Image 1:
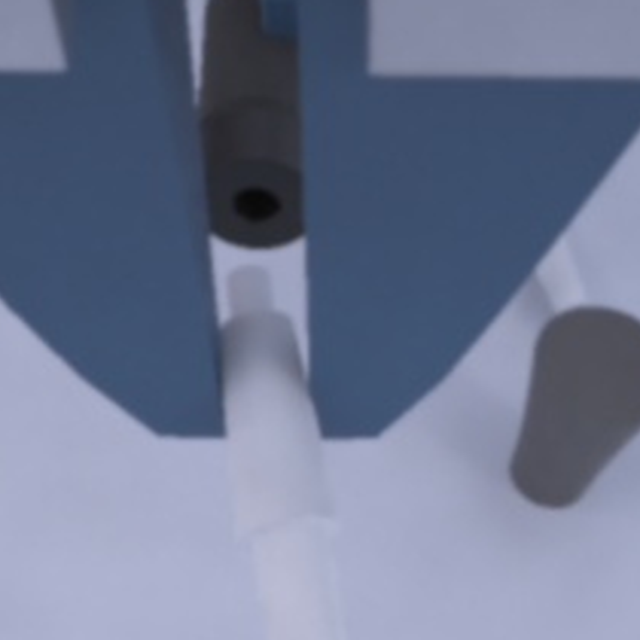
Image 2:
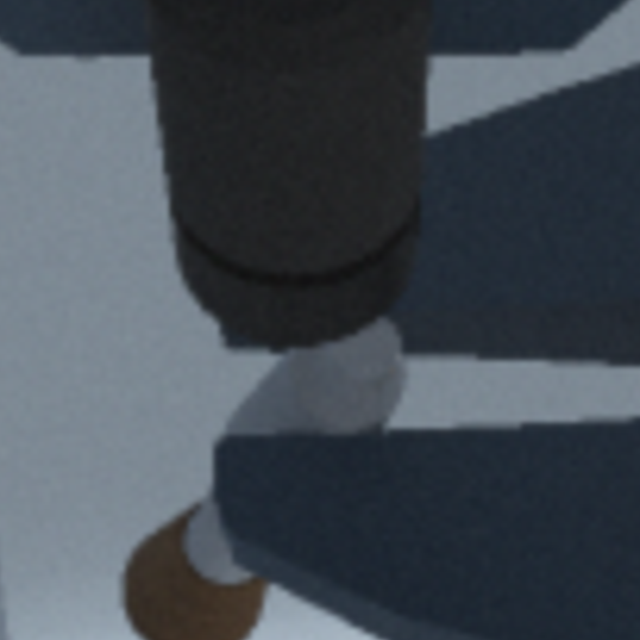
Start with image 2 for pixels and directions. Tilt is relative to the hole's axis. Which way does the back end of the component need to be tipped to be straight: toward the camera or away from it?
The back end needs to be tipped toward the camera.
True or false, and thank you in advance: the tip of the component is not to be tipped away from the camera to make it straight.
False
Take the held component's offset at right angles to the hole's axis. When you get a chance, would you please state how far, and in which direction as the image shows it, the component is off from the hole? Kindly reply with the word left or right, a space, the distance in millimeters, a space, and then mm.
right 3.3 mm
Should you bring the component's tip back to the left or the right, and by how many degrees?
The left, 11°
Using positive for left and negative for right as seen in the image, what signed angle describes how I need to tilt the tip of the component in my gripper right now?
11°
